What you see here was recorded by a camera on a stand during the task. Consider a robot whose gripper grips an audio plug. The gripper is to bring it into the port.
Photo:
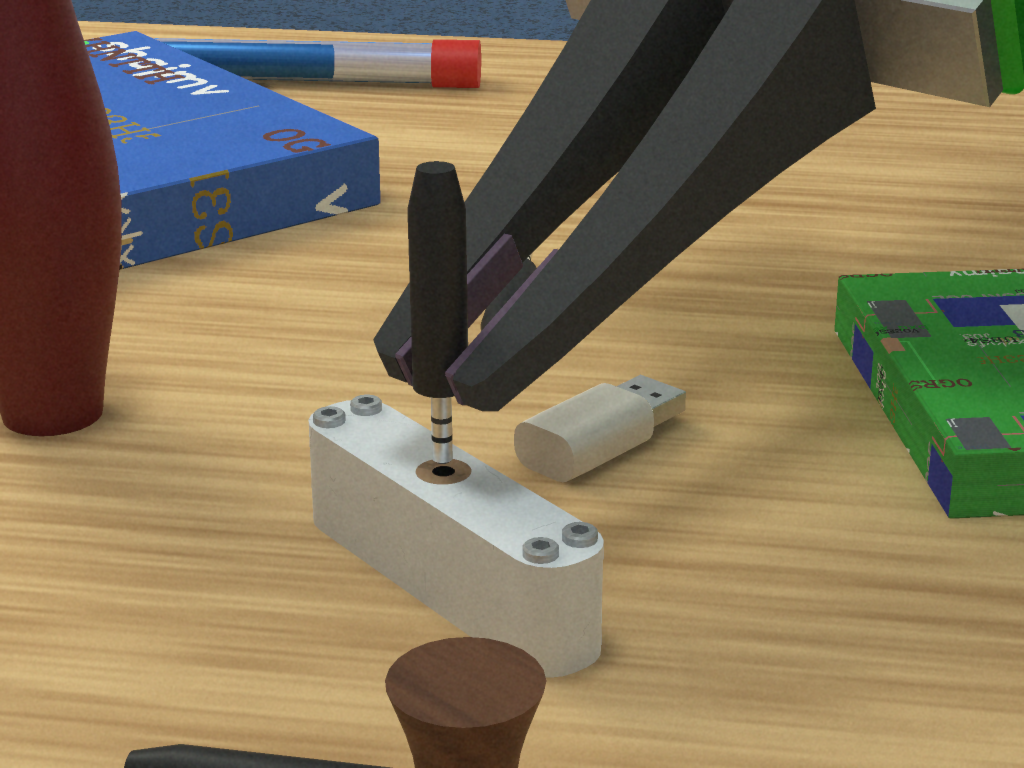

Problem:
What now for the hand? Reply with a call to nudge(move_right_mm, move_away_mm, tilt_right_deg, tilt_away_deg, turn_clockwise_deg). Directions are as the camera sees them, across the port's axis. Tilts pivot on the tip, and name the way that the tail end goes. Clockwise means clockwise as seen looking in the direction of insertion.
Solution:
nudge(0.1, 0.1, 0, 0, 0)

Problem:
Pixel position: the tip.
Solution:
(442, 460)

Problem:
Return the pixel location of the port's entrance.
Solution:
(443, 471)

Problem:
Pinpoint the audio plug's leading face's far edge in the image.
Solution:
(442, 457)

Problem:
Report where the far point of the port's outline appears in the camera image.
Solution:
(443, 466)

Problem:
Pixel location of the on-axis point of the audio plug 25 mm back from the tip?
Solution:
(439, 325)

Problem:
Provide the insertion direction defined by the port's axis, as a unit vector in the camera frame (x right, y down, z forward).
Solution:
[0.00, 0.91, 0.42]

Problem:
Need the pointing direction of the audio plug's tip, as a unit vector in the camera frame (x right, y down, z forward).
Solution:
[0.01, 0.91, 0.42]

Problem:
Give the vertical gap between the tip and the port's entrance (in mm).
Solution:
2

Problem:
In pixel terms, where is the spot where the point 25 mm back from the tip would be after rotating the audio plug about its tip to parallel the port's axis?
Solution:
(440, 325)

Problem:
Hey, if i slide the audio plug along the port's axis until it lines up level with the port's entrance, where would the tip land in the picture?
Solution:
(442, 471)
